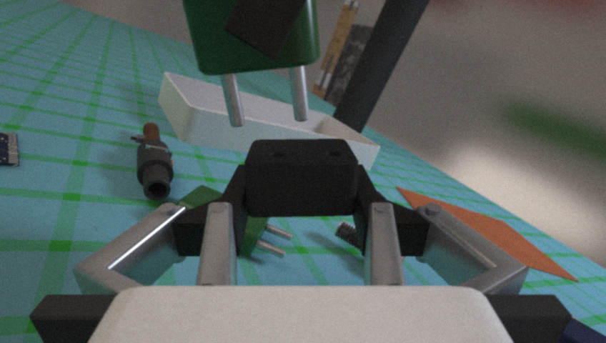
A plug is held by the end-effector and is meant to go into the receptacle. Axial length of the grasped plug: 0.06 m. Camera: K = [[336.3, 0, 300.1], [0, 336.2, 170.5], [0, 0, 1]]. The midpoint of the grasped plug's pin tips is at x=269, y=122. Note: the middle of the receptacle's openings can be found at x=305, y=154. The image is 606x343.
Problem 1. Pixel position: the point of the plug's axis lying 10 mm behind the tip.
x=264, y=88
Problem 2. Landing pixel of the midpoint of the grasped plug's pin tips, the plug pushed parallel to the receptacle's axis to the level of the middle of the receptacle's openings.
x=271, y=164
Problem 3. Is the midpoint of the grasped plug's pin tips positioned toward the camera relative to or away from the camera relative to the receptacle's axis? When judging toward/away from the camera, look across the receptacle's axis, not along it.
toward
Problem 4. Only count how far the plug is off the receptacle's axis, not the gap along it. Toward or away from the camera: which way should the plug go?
Away from the camera
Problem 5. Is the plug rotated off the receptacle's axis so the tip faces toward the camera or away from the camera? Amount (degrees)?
away, 6°
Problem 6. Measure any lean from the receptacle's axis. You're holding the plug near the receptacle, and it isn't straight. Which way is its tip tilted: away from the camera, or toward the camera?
away
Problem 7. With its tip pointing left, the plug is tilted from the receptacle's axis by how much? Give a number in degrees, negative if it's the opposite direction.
-6
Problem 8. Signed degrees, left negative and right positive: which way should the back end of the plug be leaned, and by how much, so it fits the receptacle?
+6°
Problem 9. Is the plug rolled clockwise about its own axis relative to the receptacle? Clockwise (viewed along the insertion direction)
yes
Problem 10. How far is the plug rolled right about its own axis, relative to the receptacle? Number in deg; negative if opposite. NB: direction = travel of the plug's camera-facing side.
-6
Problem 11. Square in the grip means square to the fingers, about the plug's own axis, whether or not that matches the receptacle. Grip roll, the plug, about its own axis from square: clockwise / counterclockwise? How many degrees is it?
clockwise, 14°
